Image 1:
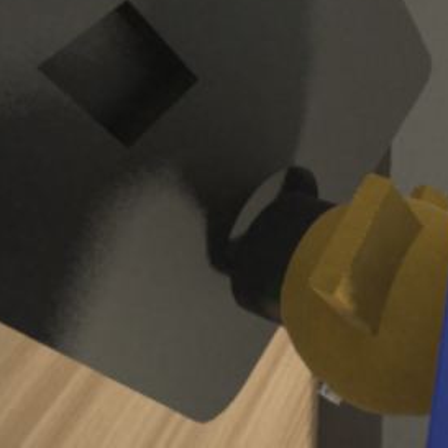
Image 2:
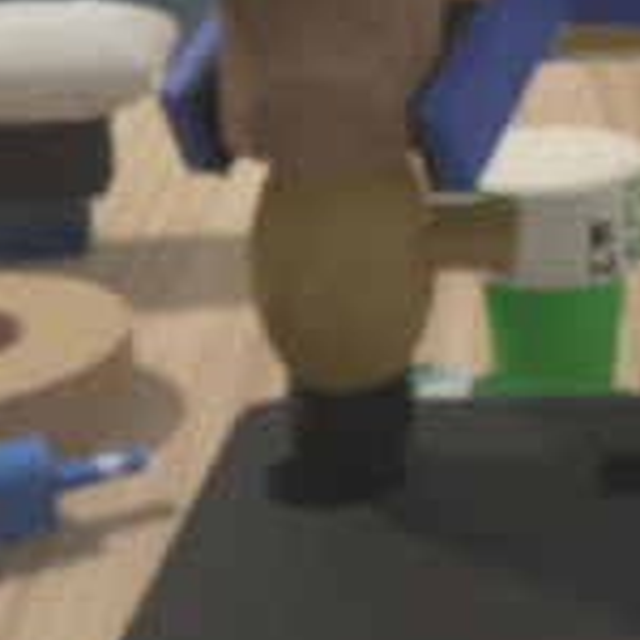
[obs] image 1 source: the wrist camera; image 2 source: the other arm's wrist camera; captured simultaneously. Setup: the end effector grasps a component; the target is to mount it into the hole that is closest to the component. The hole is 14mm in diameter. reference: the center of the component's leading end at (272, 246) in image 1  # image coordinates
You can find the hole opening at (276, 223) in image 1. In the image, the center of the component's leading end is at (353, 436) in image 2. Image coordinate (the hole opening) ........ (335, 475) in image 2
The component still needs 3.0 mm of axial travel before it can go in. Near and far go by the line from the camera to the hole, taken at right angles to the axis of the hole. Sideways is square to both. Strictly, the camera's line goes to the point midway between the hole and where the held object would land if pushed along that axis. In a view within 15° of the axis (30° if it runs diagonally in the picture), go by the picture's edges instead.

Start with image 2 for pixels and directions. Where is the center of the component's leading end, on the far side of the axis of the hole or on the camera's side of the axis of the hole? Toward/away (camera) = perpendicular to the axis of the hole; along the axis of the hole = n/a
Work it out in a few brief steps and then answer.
Image 2: tip at (353, 436), hole at (335, 475)
Image 1: tip at (272, 246), hole at (276, 223)
Let g be the gap along the axis, d the offset away from image 2's camera, and s the offset to the right in image 2
s ≈ 1.9 mm
In image 2 it looks 3.6 mm out along the axis: 0.89 g + 0.45 d = 3.6
In image 1 it looks 2.1 mm across the axis (down is positive): 1.0 d + 0.03 s = 2.1
Solving: g = 3.0 mm, d = 2.0 mm
Answer: far side

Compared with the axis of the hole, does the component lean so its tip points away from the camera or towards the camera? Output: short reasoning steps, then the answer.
If it were straight, the component would be seen about 64° from end-on
It's seen about 60° from end-on
Its back end leans 64 - 60 = 4° towards the camera, so its tip points away from the camera
Answer: away

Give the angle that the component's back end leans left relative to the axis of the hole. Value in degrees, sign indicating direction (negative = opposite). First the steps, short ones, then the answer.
Tip at (353, 436)
30 mm back along its center line: (339, 153)
If it were straight, that would be at (341, 146)
The difference has a component of 2.8 px left
At about 10.74 px/mm, that's 2.8 / 10.74 = 0.3 mm
Its back end leans asin(0.3 / 30) = 1° that way, so its tip points right
Answer: +1
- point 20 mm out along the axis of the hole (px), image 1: (390, 280)
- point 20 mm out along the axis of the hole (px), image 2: (327, 283)
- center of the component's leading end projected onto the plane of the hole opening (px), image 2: (354, 464)
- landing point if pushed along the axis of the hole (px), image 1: (257, 238)
